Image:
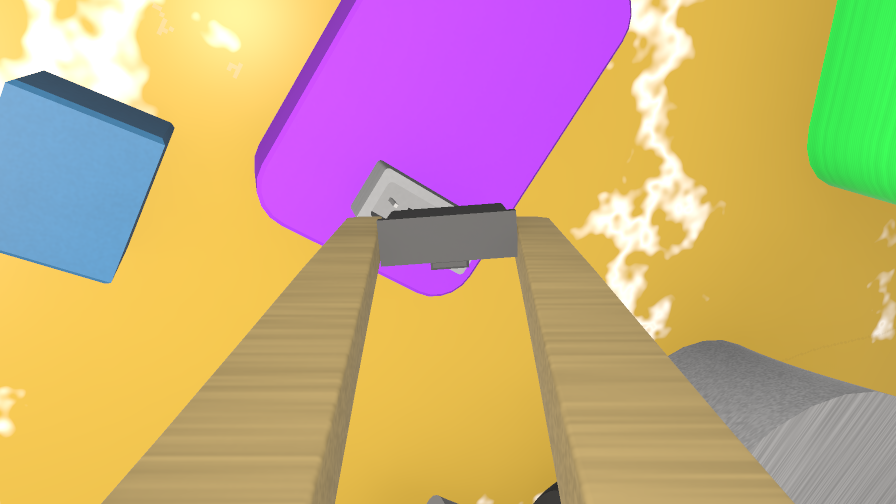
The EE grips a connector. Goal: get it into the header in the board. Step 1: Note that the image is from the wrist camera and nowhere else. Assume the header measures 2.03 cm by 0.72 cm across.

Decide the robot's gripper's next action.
Tilt the connector's tail end 17° to the right and 10° toward the bottom of the picture, pivoting on its leading end. Turn it 37° clockwise, as seen from its tail end. Move the connector 2.6 mm to the left and 1.0 mm toward the bottom of the picture. Then push it straight in.

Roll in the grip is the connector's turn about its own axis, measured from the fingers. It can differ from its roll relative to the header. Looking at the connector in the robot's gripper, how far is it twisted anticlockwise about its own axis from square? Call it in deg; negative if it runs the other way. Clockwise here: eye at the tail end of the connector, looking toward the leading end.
4

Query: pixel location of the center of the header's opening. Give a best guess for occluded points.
(426,224)

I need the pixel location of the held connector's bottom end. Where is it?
(447,225)

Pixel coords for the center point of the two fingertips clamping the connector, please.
(448,229)

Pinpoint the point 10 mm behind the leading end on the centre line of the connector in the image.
(447,234)

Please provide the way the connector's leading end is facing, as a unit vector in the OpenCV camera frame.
[0.00, -0.19, 0.98]

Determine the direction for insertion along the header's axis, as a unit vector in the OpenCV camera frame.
[-0.30, -0.34, 0.89]

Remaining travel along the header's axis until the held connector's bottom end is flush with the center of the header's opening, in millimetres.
4.8 mm

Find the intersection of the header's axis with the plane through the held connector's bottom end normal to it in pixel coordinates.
(433,232)

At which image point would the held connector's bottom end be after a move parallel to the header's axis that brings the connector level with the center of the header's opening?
(440,217)

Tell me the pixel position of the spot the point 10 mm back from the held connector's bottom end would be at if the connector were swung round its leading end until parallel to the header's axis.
(466,244)
